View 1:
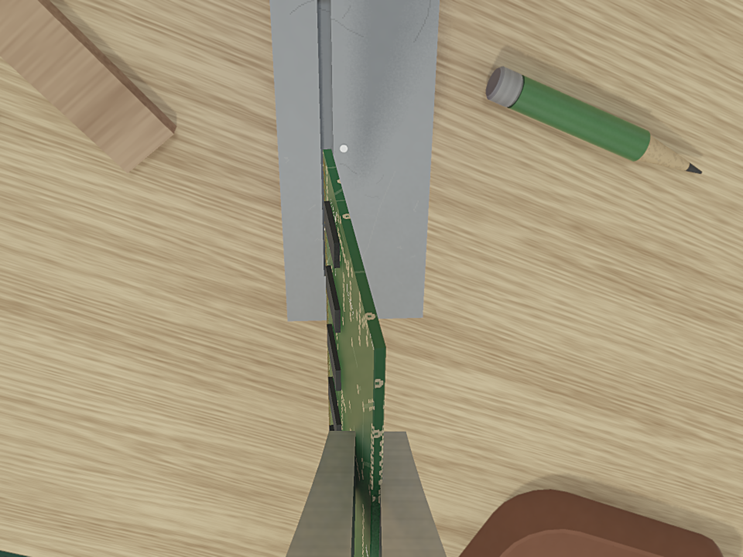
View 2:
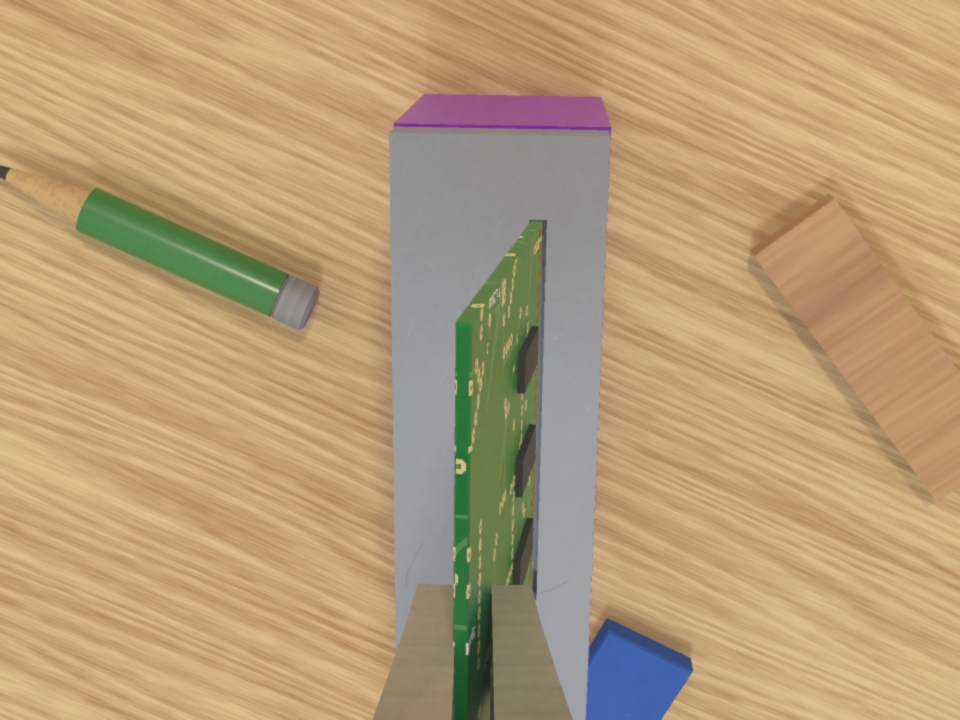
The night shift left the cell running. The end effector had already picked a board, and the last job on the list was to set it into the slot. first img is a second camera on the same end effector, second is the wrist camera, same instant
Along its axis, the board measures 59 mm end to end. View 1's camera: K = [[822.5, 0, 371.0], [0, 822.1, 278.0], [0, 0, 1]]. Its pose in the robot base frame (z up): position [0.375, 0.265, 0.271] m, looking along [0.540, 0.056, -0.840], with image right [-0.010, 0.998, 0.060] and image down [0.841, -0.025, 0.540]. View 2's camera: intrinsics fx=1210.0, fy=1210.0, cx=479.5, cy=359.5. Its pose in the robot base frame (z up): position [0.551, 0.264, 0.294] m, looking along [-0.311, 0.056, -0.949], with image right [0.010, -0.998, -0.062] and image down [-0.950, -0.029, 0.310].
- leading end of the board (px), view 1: [330, 317]
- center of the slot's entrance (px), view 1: [326, 148]
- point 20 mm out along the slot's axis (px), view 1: [328, 181]
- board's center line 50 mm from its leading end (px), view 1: [366, 500]
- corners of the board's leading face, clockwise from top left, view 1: [322, 157], [331, 156], [335, 442], [329, 443]
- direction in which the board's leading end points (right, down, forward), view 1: [-0.16, -0.56, 0.81]
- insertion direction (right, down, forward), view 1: [-0.06, -0.54, 0.84]
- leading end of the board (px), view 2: [529, 484]
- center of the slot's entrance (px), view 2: [533, 419]
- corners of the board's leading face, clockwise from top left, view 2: [531, 233], [542, 233], [528, 708], [518, 707]
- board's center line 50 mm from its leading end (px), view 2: [474, 651]
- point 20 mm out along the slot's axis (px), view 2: [530, 458]
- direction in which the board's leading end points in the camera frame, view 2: [0.16, -0.27, 0.95]
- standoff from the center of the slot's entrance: 60 mm
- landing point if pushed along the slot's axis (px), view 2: [536, 359]
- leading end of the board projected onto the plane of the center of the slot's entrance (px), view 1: [326, 190]
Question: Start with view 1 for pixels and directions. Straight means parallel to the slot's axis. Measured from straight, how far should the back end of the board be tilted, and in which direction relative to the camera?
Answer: 2°, toward the camera
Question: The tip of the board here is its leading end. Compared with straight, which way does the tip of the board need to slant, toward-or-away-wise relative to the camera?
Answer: Away from the camera
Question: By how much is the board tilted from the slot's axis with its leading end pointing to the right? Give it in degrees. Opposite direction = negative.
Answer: -6
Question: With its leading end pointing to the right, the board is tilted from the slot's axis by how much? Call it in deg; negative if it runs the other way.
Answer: -6
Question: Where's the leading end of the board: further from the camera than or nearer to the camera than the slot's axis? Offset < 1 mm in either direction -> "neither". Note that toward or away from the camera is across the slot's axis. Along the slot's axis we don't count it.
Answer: further
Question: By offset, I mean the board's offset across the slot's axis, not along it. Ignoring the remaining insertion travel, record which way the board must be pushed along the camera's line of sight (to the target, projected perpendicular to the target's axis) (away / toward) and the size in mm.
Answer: Toward, 13 mm
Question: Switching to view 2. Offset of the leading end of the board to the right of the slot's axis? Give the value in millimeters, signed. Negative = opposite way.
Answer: 0
